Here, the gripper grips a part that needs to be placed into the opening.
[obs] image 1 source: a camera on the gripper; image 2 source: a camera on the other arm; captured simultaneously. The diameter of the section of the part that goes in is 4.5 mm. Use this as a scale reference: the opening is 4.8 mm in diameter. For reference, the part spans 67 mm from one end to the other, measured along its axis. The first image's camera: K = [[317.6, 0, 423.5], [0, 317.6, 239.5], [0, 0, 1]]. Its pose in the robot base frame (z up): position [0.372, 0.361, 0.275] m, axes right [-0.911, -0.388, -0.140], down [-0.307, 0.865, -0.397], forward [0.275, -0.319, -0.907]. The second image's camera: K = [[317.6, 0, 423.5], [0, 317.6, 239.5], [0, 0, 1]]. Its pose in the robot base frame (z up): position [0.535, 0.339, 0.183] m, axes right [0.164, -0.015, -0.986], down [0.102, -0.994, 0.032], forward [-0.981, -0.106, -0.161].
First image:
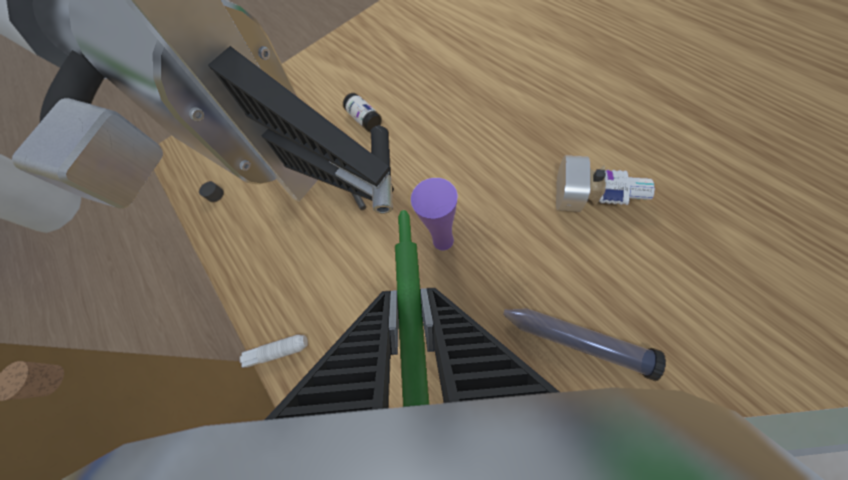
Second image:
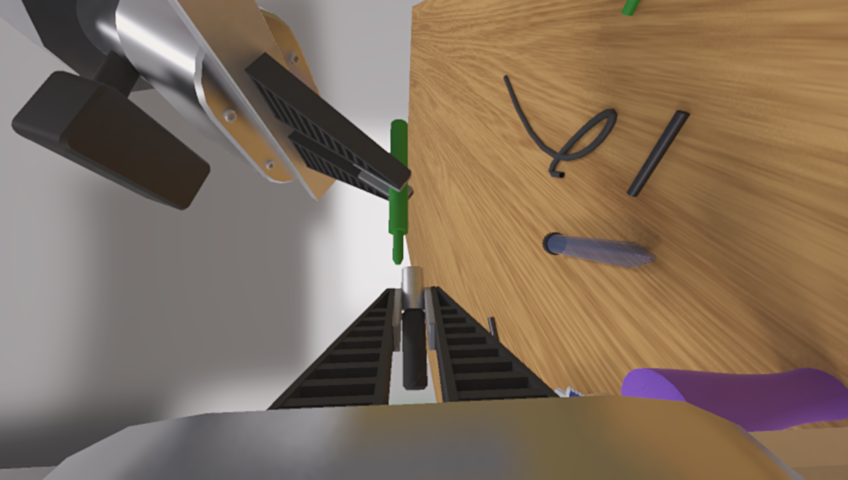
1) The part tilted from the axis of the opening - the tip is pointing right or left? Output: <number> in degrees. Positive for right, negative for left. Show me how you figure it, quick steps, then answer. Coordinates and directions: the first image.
Tip at [403, 211]
50 mm back along its center line: [412, 353]
If it were straight, that would be at [413, 353]
The difference has a component of 0.4 px left
At about 3.16 px/mm, that's 0.4 / 3.16 = 0.1 mm
Its back end leans asin(0.1 / 50) = 0° that way
Answer: 0
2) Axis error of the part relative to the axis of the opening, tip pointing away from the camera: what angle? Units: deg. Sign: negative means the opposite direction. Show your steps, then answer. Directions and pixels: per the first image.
If it were straight, the part would be seen about 63° from end-on
It's seen about 64° from end-on
Its back end leans 64 - 63 = 1° away from the camera, so its tip points toward the camera
Answer: -1
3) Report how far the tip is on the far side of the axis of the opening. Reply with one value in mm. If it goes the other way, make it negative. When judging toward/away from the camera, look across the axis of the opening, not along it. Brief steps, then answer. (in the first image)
The first image: tip at [403, 211], opening at [383, 209]
The second image: tip at [397, 264], opening at [412, 268]
Let g be the gap along the axis, d the offset away from the first image's camera, and s the offset to the right in the first image
s ≈ 7.8 mm
In the first image it looks 0.8 mm out along the axis: 0.89 g + 0.45 d - 0.02 s = 0.8
In the second image it looks -5.5 mm across the axis (right is positive): 1.0 d + 0.09 s = -5.5
Solving: g = 4.2 mm, d = -6.2 mm
Answer: -6.2
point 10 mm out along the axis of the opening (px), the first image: [384, 233]
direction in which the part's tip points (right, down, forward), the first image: [-0.08, -0.93, 0.35]
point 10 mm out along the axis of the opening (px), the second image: [411, 242]
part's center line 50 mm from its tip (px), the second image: [398, 155]
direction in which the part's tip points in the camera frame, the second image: [0.02, 0.93, -0.36]
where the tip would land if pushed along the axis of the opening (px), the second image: [397, 275]
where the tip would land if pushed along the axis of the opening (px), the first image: [402, 201]
